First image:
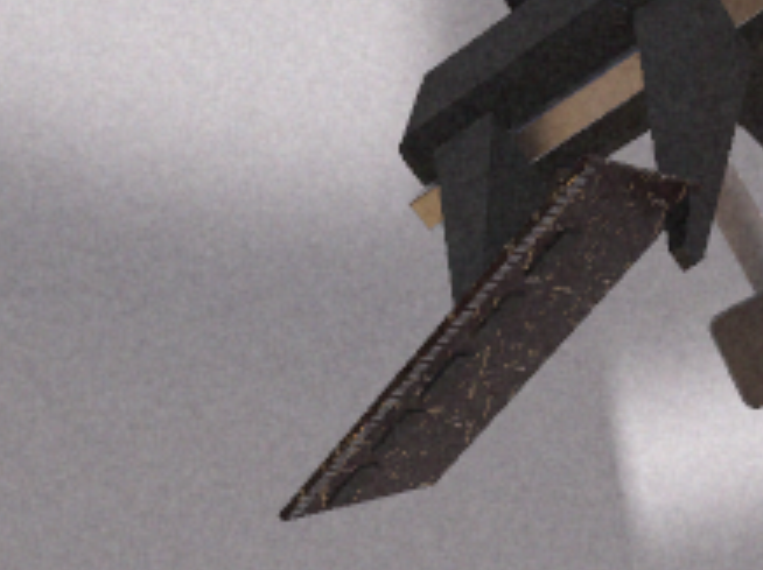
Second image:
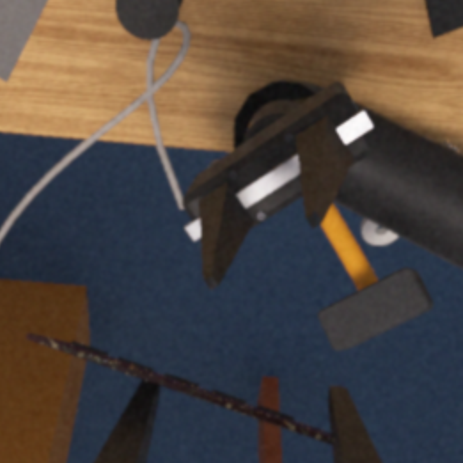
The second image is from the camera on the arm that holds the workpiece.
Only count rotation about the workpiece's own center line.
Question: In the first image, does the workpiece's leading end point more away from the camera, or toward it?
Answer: Toward
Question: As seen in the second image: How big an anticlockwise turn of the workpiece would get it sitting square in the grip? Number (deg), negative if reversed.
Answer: 16
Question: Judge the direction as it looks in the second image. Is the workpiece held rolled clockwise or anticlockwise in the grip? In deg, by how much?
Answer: Clockwise, 16°
